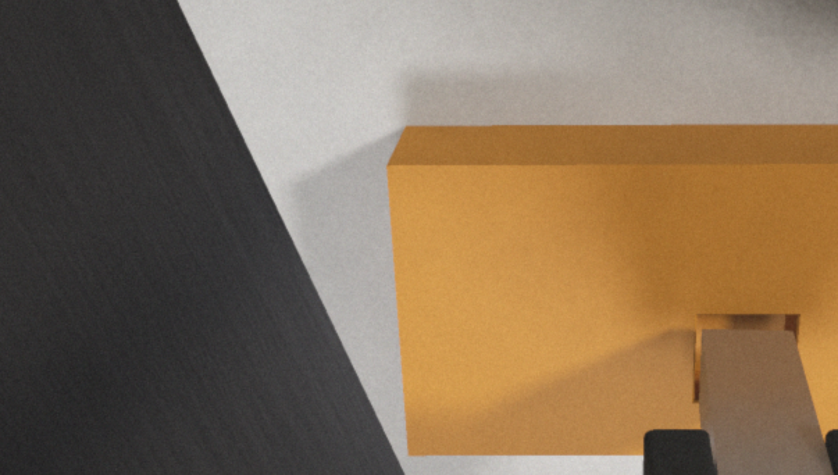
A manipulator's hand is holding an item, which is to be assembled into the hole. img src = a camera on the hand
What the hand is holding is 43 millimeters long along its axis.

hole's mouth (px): [745, 359]
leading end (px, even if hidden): [744, 368]
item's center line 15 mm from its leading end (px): [754, 424]
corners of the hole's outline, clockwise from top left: [697, 315], [798, 315], [791, 401], [693, 401]
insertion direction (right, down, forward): [0.00, -0.34, 0.94]
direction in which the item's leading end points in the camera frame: [0.06, -0.32, 0.95]
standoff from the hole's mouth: 0.39 cm
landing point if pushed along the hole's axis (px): [741, 354]

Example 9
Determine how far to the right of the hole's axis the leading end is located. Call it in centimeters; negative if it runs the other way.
-0.04

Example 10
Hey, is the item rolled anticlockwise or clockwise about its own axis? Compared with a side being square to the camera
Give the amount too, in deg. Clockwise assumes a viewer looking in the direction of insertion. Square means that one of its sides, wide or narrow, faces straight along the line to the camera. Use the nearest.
clockwise, 11°

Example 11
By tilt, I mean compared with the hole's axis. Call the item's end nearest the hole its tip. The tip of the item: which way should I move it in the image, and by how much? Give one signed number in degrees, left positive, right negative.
2°

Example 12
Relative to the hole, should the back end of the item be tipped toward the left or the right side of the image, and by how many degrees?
Toward the right side, 2 degrees

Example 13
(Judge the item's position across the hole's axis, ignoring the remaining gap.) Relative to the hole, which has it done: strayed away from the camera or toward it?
toward

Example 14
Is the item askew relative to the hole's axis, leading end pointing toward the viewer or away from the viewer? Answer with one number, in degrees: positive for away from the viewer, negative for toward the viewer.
2

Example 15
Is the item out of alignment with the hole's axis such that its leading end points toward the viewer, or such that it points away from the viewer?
away
